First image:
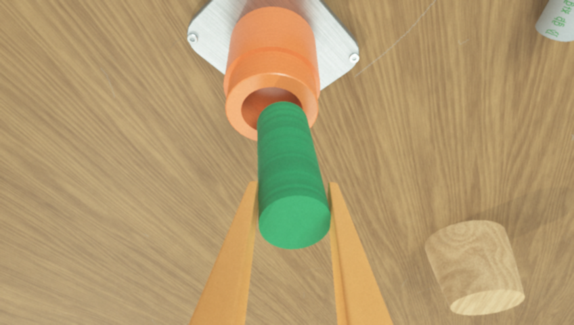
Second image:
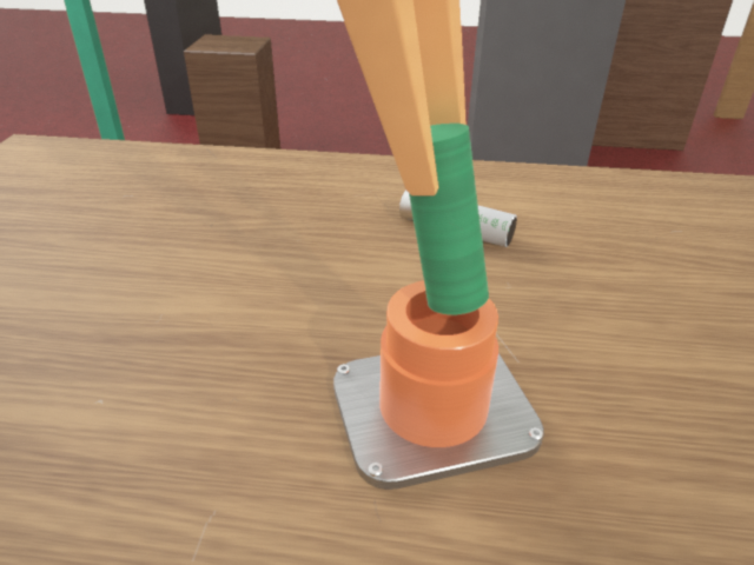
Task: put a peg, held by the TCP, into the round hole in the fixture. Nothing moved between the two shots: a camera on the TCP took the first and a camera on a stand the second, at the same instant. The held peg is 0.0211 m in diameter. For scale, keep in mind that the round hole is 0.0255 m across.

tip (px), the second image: (458, 298)
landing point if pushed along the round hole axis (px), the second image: (457, 307)
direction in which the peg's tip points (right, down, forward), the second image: [0.19, 0.88, 0.44]

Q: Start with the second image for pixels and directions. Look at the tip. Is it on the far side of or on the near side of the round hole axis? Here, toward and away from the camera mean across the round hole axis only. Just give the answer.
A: far side

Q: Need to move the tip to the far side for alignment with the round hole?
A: no

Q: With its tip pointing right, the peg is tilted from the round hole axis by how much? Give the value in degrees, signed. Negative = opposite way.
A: 13

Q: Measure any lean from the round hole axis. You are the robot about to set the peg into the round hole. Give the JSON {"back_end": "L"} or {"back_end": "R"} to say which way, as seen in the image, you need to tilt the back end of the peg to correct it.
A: {"back_end": "R"}
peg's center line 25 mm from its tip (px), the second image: (448, 232)

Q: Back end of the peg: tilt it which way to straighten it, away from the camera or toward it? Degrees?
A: Toward the camera, 8°
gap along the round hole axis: 4 mm
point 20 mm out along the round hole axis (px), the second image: (447, 263)
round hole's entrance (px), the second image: (442, 311)
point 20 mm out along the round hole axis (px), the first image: (271, 147)
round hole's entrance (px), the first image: (272, 111)
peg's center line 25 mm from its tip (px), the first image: (286, 159)
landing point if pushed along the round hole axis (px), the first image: (282, 118)
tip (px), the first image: (282, 124)

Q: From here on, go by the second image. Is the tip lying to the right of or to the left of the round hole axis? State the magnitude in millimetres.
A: 5 mm right
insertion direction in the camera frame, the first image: [-0.02, -0.76, 0.65]
